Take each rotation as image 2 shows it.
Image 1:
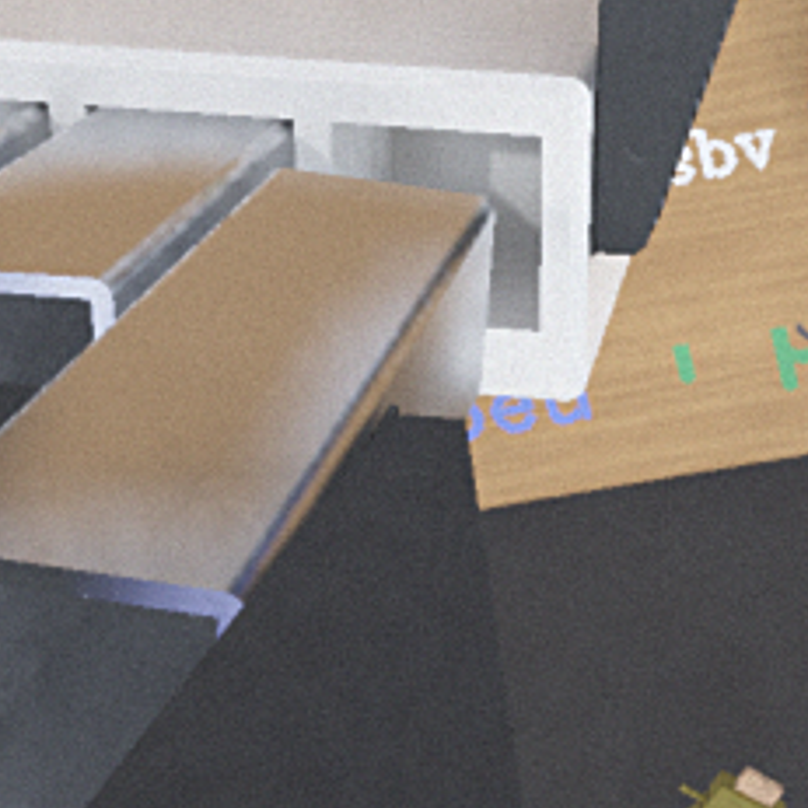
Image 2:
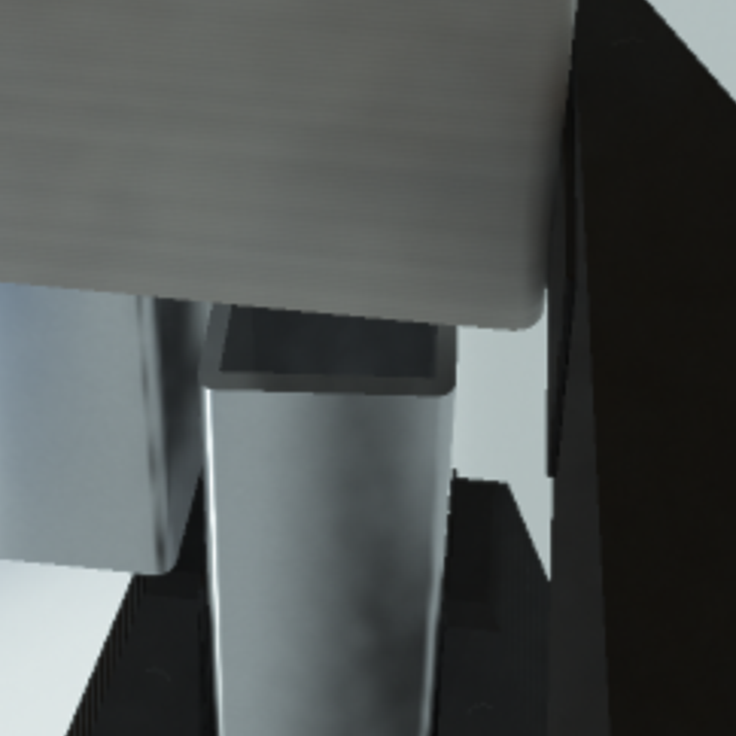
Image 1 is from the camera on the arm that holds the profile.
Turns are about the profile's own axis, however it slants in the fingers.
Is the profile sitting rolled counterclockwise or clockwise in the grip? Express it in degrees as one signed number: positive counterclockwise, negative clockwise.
4
